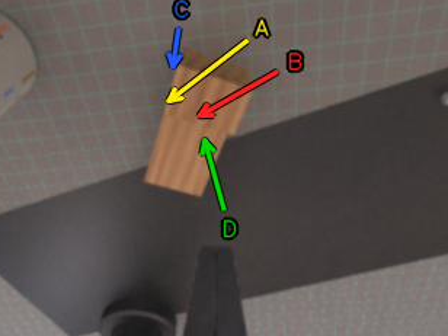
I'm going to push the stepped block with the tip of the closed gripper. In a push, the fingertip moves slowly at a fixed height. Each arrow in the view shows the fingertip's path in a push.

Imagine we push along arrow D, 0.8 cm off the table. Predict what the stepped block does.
It slides, and turns clockwise by about 20° (seen from above).
